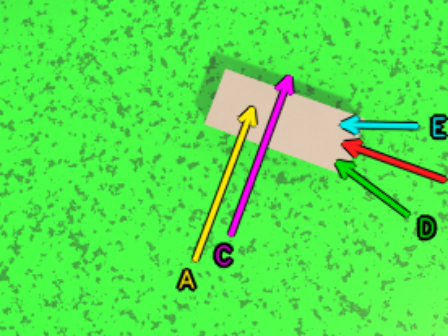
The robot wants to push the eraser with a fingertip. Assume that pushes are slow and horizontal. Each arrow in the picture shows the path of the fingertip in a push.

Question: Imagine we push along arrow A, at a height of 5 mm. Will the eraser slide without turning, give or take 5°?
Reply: No
